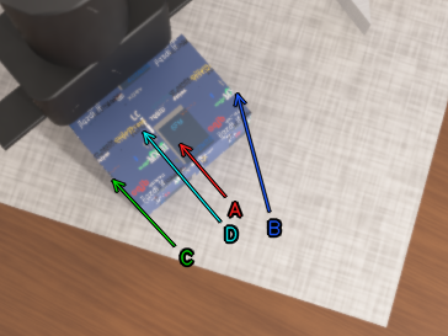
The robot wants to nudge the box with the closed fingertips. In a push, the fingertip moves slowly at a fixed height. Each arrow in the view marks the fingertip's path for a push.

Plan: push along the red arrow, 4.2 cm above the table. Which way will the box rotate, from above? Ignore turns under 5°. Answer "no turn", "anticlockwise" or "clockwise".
no turn
